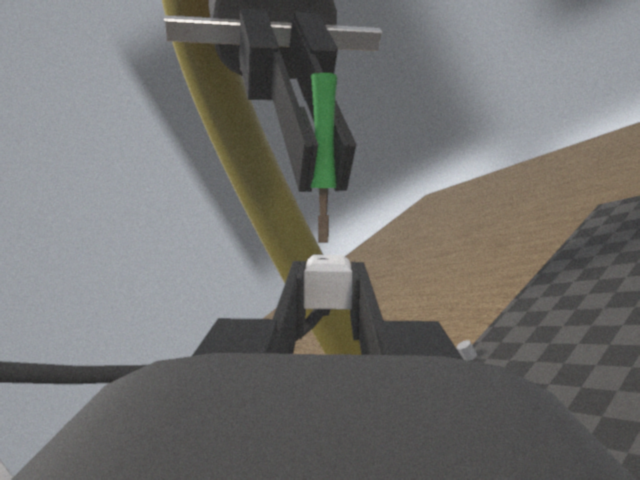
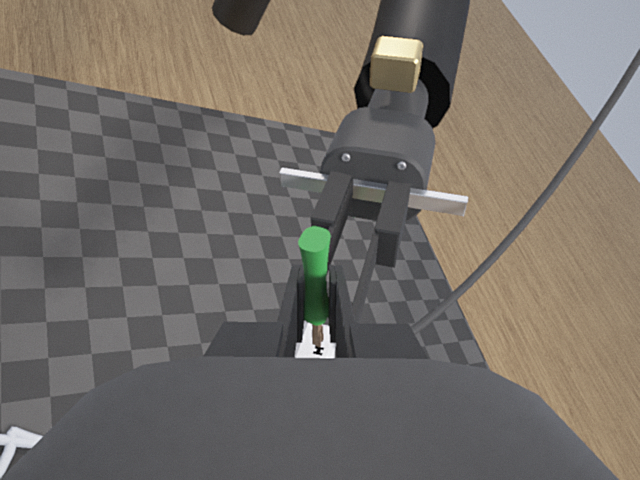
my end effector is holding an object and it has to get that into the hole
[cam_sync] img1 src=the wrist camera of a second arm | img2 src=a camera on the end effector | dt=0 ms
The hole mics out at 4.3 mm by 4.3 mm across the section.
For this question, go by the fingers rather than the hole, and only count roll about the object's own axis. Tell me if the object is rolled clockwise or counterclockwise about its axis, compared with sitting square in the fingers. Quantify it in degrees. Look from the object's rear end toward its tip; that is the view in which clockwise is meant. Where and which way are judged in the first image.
Can't tell exactly from this view: probably between 26.0 degrees clockwise and 5.0 degrees counterclockwise. A closer look or another angle would help.
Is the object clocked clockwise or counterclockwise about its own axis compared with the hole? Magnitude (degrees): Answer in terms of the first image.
Hard to tell from this view: probably between 21.0 degrees clockwise and 9.0 degrees counterclockwise. I'd look again from closer, or from another side.
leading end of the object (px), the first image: (323, 242)
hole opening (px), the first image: (322, 258)
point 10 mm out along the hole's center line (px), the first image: (323, 232)
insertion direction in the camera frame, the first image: [-0.01, 0.99, 0.12]
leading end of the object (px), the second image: (318, 342)
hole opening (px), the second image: (318, 350)
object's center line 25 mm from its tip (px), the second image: (316, 306)
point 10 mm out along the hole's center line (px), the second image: (318, 337)
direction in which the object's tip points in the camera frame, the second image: [0.01, 0.68, 0.73]
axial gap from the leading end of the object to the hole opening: 6.2 mm
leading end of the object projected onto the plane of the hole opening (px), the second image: (318, 350)
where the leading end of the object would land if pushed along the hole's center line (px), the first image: (323, 258)
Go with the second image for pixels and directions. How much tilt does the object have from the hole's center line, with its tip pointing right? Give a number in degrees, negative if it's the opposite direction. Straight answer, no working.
-0.1
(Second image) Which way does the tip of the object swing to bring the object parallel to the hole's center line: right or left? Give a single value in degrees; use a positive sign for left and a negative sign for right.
-0.1
